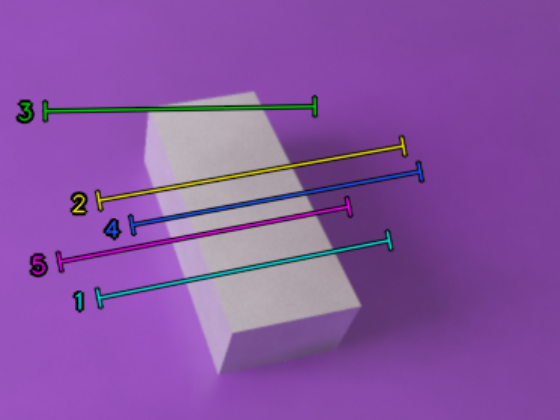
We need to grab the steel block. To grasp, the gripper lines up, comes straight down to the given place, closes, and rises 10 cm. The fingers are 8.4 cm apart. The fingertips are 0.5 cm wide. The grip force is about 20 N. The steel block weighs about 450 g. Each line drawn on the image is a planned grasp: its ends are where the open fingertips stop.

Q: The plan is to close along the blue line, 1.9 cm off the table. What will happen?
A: It's held firmly, and lifts cleanly.
